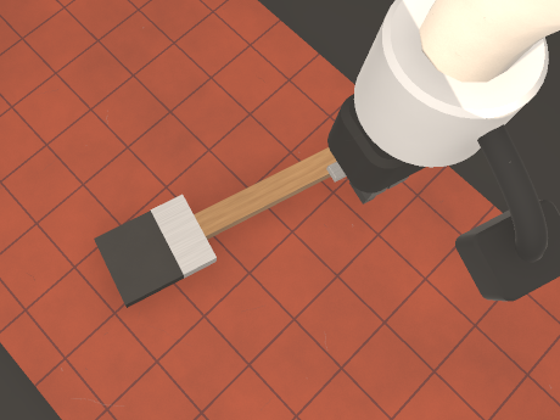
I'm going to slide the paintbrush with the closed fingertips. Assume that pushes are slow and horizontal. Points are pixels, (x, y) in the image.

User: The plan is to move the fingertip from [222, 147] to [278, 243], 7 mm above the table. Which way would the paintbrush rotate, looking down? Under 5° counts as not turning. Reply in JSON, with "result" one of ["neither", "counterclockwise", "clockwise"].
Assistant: {"result": "clockwise"}
